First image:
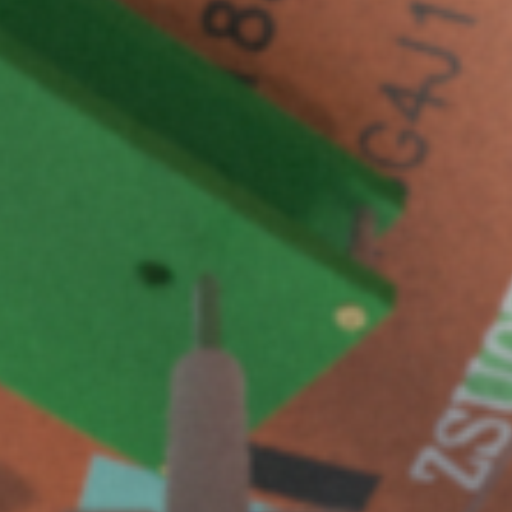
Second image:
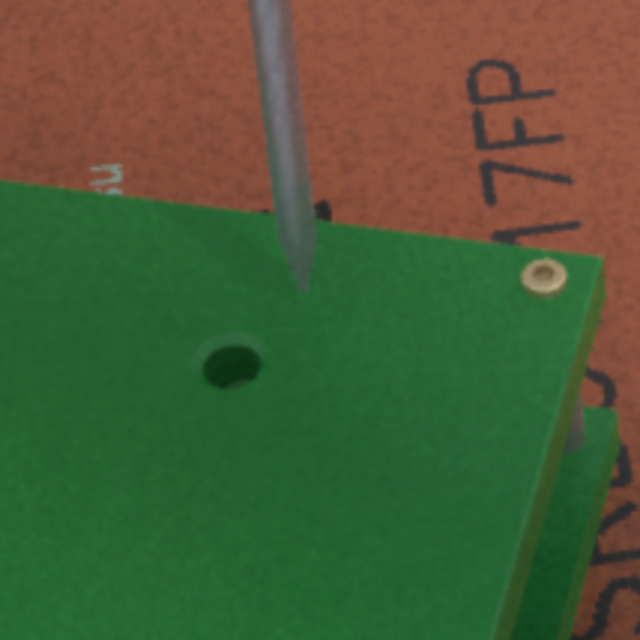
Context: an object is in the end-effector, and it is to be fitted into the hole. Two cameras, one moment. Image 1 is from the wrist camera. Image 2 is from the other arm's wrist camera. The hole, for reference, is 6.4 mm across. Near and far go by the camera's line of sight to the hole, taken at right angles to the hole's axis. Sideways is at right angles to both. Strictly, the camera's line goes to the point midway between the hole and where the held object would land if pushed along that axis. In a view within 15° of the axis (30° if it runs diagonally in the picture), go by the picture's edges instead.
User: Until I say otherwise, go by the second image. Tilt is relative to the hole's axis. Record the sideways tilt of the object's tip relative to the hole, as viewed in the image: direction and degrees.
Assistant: Left, 9°
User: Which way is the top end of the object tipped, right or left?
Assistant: It's tipped right.
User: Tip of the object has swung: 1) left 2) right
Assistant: 1
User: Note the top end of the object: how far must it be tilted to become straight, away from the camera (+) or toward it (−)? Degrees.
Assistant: -21°
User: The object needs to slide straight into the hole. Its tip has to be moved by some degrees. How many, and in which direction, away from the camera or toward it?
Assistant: 21 degrees, away from the camera.
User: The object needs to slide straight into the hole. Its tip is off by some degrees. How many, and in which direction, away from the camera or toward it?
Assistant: 21 degrees, toward the camera.
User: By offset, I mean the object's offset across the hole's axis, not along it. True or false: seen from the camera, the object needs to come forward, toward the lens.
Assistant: True
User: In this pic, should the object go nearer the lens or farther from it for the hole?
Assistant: Nearer
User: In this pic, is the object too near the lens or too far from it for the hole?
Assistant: Too far
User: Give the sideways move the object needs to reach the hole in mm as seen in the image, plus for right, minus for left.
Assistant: -9.9 mm
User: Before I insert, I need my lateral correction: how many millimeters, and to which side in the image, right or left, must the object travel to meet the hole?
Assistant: 9.9 mm, left
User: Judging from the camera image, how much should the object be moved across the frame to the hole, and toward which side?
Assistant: 9.9 mm toward the left
